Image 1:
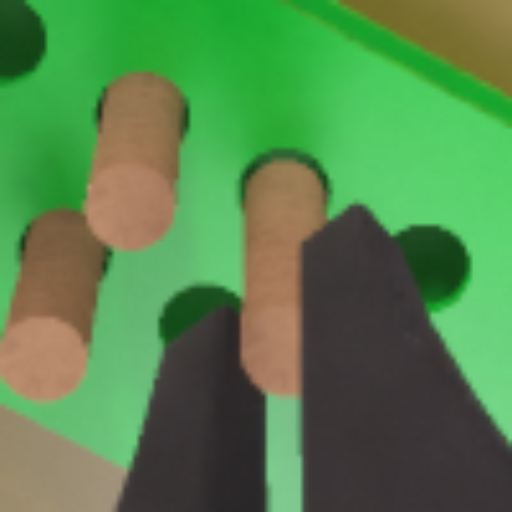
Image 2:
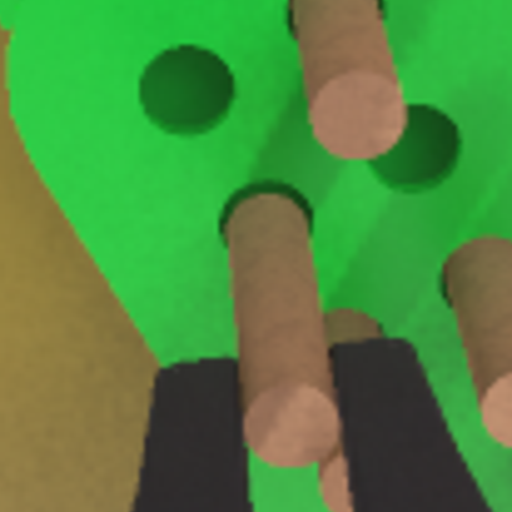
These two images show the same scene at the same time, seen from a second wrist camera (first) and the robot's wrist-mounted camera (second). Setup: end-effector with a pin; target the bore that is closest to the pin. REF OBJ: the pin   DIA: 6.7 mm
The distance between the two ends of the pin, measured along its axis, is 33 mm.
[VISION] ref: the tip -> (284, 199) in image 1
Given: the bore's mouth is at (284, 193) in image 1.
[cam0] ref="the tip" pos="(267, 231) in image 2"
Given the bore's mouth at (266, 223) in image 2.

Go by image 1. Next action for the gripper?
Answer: It's lined up and straight, so slide it straight in.
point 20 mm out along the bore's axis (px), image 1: (289, 278)
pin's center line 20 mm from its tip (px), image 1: (287, 284)
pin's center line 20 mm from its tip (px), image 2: (281, 341)
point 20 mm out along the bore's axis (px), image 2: (278, 330)
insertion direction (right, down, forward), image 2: [0.05, -0.42, 0.91]
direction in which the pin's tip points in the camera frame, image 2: [0.04, -0.42, 0.90]
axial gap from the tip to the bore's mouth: 1.5 mm
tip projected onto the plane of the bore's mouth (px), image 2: (266, 223)
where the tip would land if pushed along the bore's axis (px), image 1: (284, 193)
